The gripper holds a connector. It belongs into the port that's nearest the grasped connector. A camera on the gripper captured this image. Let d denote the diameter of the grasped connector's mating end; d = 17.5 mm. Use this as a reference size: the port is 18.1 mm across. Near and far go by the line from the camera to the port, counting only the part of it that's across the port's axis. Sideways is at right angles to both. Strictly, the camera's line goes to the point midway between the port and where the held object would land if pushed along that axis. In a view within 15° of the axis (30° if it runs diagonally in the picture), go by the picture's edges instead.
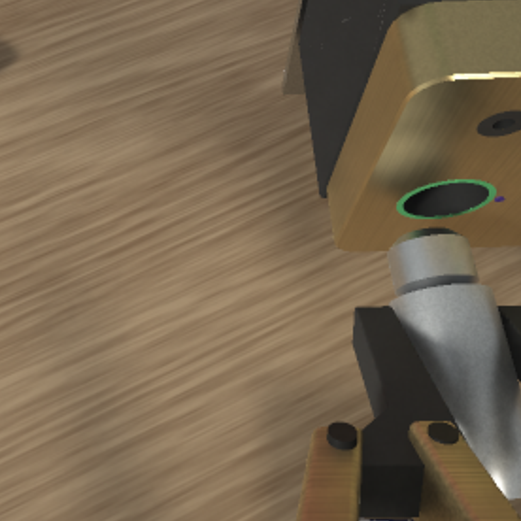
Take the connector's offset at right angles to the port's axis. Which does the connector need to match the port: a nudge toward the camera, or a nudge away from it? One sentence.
It needs a nudge toward the camera.
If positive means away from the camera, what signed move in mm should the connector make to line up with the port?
-3.5 mm
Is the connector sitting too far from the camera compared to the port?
Yes
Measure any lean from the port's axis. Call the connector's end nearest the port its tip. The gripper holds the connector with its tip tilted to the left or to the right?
The tip is tilted to the left.
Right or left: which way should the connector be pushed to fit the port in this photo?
It should be pushed to the right.
